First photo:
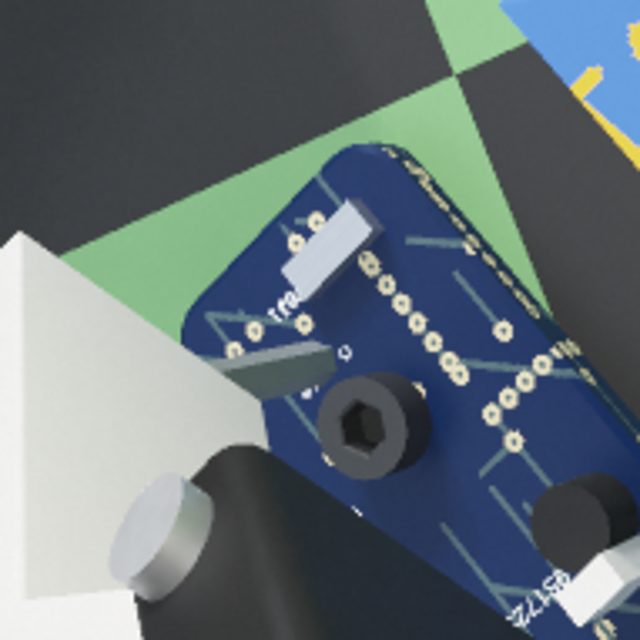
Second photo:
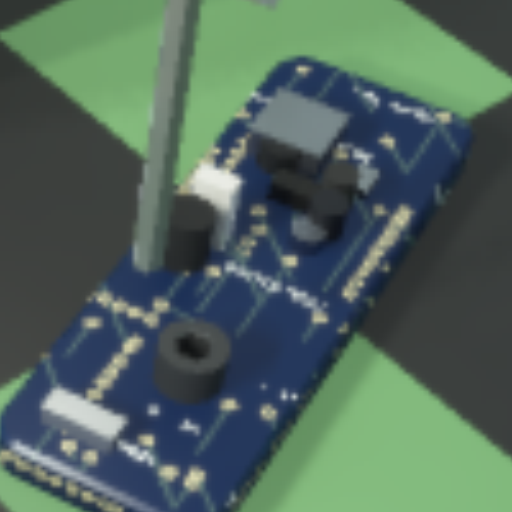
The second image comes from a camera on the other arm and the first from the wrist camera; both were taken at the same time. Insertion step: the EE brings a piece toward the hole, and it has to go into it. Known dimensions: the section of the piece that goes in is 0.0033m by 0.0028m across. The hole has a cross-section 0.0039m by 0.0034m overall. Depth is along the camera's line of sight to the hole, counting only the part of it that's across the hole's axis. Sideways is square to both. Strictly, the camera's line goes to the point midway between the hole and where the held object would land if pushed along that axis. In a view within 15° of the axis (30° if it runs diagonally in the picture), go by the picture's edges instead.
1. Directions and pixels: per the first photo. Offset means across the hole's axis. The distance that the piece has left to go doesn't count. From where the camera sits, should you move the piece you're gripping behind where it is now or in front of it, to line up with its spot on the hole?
Behind

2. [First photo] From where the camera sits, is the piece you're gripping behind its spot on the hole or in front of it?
In front

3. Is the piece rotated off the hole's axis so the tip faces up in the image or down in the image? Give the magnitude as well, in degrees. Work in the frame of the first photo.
0 degrees
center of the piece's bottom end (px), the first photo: (318, 363)
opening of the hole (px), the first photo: (361, 428)
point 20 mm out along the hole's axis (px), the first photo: (242, 460)
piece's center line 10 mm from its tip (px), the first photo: (260, 375)
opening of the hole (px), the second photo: (194, 345)
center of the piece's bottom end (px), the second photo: (147, 263)
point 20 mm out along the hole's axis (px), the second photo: (222, 203)
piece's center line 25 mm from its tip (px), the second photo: (176, 55)
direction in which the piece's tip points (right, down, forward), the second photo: [0.00, 0.64, 0.77]
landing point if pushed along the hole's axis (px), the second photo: (134, 342)
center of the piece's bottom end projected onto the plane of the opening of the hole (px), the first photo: (383, 350)
